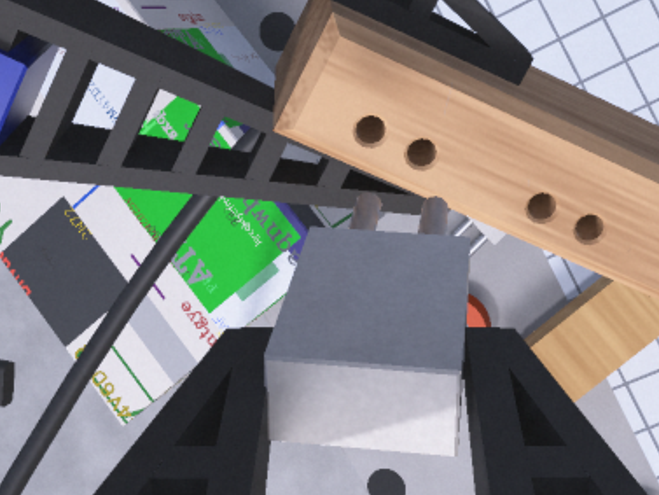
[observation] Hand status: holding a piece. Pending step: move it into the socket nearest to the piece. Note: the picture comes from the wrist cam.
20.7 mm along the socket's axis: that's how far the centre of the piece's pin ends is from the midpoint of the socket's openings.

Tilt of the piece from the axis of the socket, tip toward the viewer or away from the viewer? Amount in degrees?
toward, 1°

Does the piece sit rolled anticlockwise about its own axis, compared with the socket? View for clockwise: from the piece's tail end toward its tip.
yes

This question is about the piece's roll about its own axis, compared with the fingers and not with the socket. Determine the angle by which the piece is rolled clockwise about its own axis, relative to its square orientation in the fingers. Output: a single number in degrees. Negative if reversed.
0
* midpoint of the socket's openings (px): [396, 142]
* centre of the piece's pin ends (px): [401, 205]
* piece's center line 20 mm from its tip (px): [383, 298]
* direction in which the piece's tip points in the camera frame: [0.12, -0.34, 0.93]
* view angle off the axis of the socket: 22°
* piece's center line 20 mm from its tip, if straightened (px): [422, 287]
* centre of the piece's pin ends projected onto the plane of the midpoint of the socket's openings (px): [386, 144]
